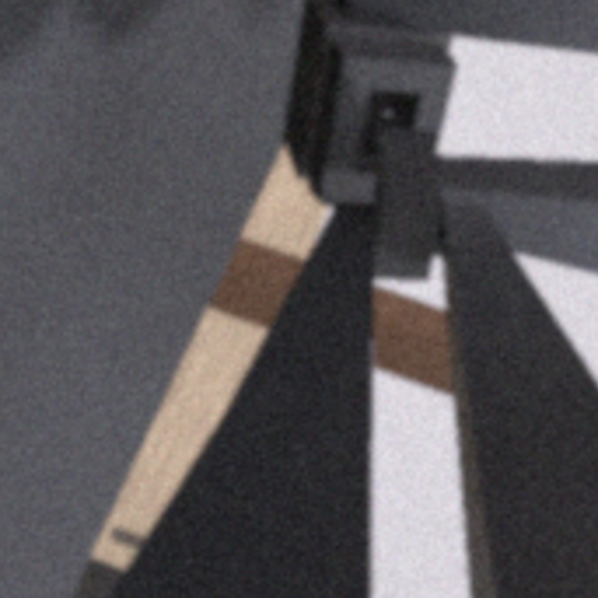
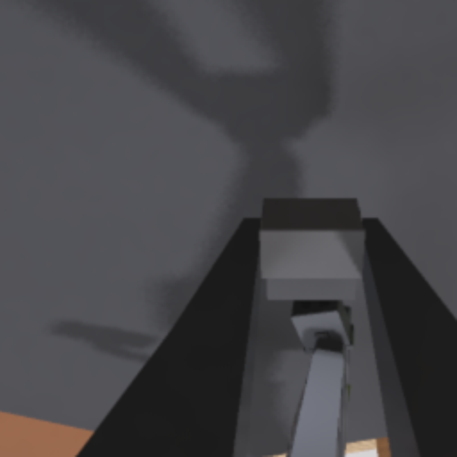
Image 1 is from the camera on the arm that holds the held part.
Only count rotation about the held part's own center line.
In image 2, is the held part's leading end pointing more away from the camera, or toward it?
toward
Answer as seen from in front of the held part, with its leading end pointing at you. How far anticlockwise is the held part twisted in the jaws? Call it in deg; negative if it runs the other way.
5
